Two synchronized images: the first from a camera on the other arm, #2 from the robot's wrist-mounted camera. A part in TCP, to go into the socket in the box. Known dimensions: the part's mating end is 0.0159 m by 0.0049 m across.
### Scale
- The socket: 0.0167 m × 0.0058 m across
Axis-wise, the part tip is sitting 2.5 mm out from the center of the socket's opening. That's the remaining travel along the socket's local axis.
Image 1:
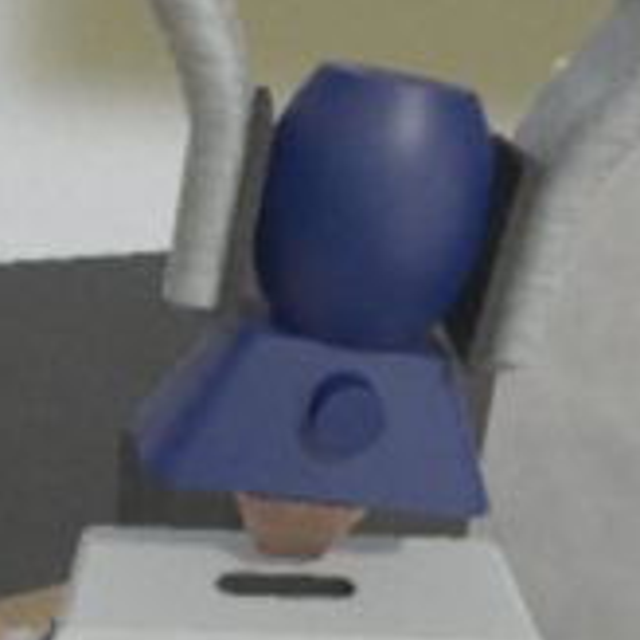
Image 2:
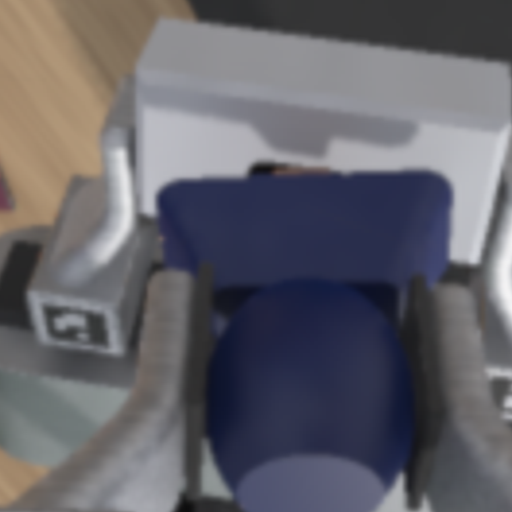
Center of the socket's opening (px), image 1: (286, 585)
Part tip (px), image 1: (288, 553)
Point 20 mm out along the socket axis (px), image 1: (296, 425)
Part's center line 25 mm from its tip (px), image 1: (335, 356)
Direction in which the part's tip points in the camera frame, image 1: [-0.18, 0.88, 0.44]
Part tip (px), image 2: (303, 174)
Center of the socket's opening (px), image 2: (301, 181)
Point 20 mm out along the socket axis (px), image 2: (282, 271)
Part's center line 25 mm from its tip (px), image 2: (306, 298)
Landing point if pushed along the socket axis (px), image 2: (305, 164)
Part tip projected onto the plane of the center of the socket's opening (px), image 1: (287, 571)
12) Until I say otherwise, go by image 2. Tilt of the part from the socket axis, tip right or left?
Left
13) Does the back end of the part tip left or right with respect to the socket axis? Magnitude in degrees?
8.3 degrees right
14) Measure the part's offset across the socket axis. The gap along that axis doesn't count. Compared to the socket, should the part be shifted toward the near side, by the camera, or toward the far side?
Toward the far side, 3.3 mm.
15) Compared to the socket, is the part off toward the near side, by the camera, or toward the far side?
Toward the near side, 3.3 mm.
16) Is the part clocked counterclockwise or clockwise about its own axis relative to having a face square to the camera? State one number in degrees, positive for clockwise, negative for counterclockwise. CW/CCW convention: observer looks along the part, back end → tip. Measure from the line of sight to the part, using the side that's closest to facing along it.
-1.4
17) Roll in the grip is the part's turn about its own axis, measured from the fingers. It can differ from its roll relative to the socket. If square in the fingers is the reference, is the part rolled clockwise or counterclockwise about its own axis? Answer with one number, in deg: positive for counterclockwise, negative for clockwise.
7.0
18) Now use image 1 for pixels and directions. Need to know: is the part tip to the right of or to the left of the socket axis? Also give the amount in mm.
0.1 mm right
